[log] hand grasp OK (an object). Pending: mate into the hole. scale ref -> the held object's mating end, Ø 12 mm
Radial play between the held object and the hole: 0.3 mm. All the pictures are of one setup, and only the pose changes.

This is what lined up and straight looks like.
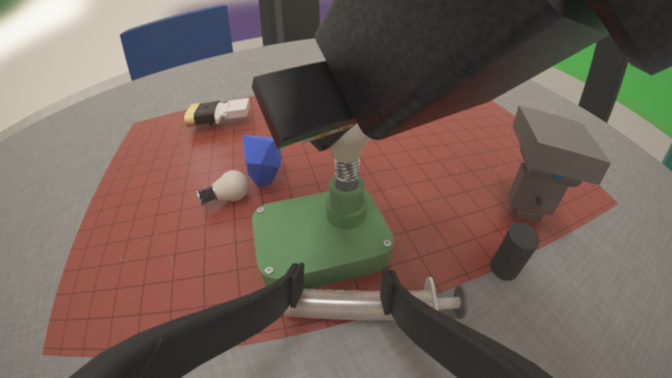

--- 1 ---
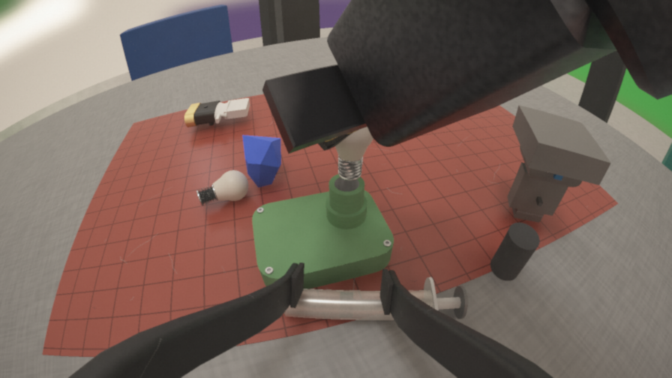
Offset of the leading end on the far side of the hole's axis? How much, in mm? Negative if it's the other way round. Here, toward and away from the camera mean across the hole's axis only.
1
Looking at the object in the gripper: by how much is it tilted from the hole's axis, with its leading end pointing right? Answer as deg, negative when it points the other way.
-1
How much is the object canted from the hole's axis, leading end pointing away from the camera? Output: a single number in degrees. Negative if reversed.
2
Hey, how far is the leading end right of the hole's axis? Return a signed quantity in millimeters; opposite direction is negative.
1
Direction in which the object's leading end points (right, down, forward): [-0.01, 0.74, 0.67]

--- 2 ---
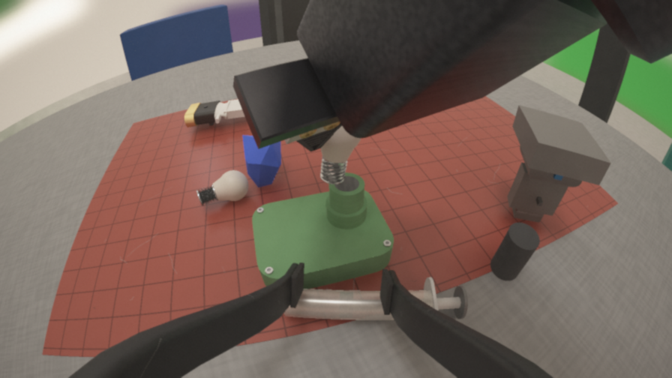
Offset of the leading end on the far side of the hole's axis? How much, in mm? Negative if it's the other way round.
-4
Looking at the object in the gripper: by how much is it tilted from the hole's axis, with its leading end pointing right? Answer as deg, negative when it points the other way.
-8
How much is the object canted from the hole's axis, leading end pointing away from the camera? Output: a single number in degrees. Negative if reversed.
-6
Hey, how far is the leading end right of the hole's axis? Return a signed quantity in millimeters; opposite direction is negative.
-7
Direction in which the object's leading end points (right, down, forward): [-0.12, 0.81, 0.57]

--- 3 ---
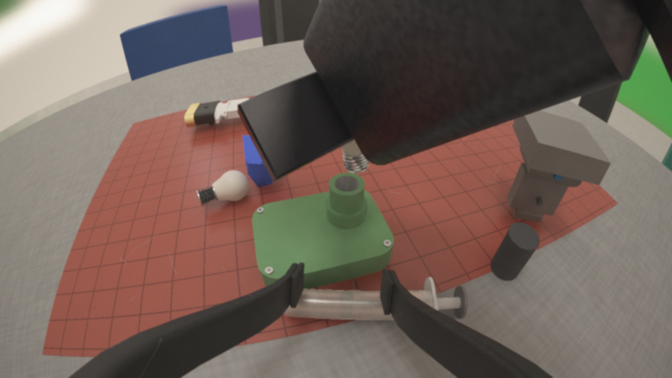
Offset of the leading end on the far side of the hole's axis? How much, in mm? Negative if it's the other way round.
-2
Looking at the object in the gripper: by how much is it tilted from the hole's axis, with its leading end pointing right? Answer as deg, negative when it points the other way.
4
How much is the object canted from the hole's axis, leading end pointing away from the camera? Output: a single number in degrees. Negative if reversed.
8
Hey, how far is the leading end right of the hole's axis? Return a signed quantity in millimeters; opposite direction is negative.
5
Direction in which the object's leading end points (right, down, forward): [0.10, 0.66, 0.75]

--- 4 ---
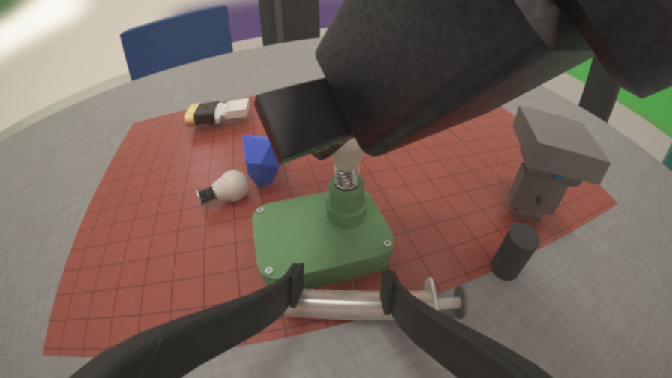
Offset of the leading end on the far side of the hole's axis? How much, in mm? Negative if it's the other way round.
0
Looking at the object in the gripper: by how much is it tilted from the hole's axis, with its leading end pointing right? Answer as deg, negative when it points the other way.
0
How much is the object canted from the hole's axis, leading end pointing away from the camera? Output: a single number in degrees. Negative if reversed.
0
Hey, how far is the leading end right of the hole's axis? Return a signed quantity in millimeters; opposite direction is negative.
0
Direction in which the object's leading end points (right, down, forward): [0.01, 0.76, 0.65]

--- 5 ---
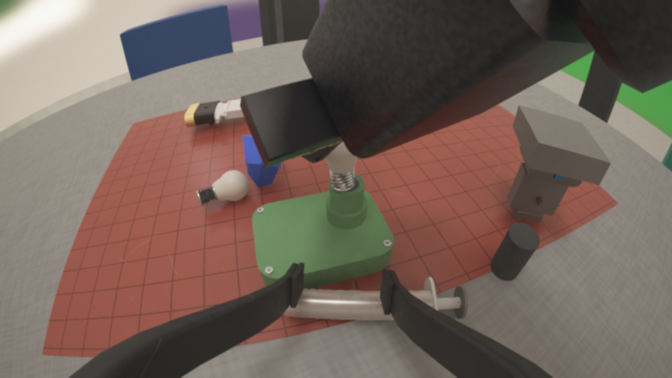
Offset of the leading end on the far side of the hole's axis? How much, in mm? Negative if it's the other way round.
-1
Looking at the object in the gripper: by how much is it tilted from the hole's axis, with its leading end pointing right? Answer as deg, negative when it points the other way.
2
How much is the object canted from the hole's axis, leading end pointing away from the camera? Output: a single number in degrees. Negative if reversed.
3
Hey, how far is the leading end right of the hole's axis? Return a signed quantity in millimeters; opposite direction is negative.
-2
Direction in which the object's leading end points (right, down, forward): [0.05, 0.73, 0.68]

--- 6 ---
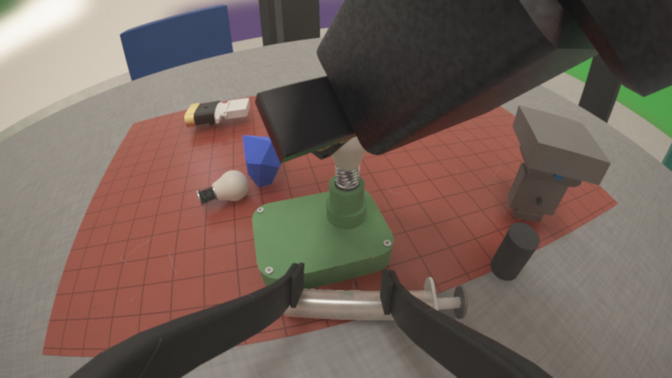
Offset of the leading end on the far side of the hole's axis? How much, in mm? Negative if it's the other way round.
0
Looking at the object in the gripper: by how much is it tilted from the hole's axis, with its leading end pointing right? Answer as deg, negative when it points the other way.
0
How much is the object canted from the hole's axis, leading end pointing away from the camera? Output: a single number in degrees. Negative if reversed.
0
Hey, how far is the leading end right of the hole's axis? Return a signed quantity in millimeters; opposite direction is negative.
0
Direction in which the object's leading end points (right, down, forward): [0.01, 0.76, 0.65]
